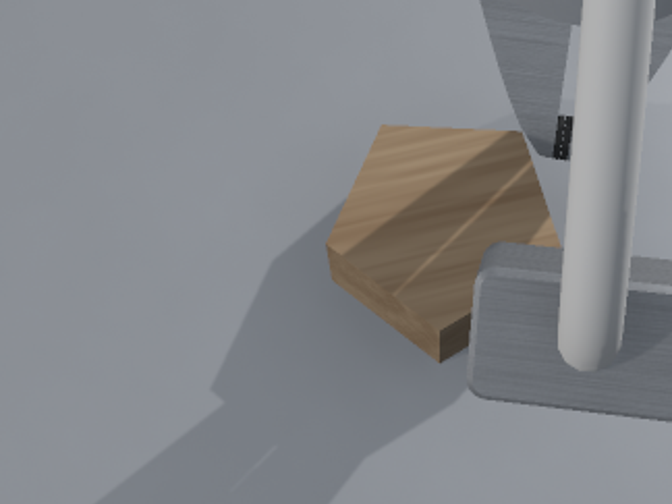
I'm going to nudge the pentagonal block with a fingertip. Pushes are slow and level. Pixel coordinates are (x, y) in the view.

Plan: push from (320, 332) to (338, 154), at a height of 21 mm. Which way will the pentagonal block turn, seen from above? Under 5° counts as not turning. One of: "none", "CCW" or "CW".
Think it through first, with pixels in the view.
In the view, it goes mostly up.
The center of mass is at (446, 234). Projected to the push's height, it's at (446, 223).
The push's line passes left of the center of mass.
Pushing up, left of the center of mass, turns it clockwise.
Answer: CW
